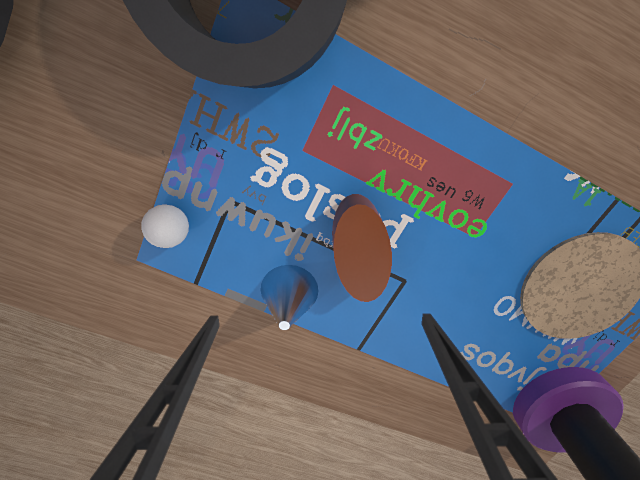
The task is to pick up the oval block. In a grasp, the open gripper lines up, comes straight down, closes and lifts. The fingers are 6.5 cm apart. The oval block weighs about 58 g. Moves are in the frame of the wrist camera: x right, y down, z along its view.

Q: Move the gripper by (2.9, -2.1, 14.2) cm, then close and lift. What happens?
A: It's held firmly, and lifts cleanly.

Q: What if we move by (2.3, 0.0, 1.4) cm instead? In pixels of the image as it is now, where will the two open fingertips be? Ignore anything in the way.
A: (293, 313) and (473, 311)

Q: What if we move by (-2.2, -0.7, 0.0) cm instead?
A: (149, 298) and (352, 296)

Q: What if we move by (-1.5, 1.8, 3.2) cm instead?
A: (206, 346) and (363, 345)

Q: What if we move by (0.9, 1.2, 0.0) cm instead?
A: (246, 359) and (449, 357)
